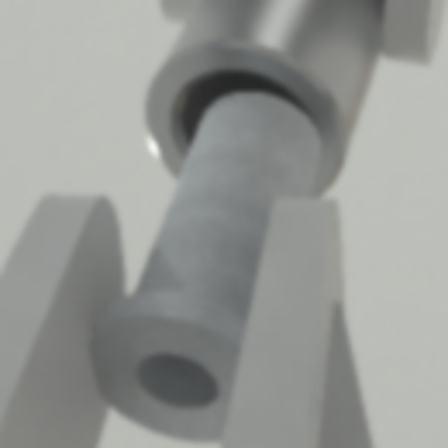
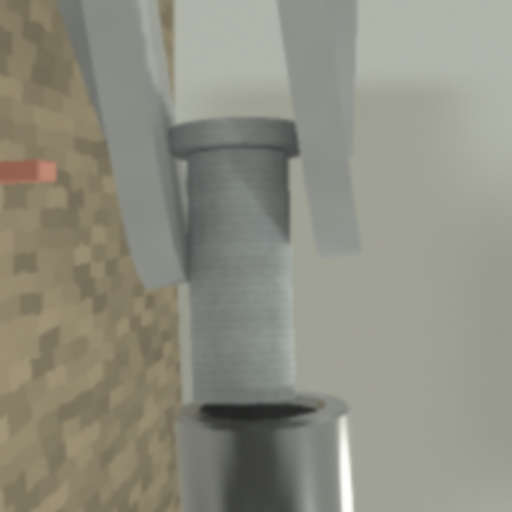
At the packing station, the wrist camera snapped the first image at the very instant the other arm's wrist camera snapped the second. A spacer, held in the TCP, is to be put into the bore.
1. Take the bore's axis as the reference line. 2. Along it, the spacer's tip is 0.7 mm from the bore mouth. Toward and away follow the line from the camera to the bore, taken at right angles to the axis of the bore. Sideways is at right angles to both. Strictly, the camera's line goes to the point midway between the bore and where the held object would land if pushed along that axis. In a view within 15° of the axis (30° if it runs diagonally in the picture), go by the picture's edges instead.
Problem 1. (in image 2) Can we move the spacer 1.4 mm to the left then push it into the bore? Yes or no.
No. That move goes the wrong way. Tilt the spacer's back end 7 deg nearer to the camera, pivoting on its tip. Move the spacer 1.4 mm to the right. Then push it straight in.
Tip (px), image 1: (260, 140)
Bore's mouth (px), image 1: (243, 133)
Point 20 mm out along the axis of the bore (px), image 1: (162, 313)
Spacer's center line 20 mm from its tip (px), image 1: (187, 352)
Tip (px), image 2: (244, 399)
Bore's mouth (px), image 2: (262, 406)
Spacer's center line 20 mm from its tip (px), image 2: (237, 158)
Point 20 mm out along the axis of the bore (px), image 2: (252, 163)
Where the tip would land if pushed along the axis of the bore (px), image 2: (244, 407)
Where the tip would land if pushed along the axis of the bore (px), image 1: (262, 135)
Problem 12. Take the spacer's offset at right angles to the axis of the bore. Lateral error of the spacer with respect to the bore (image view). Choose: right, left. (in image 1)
Right
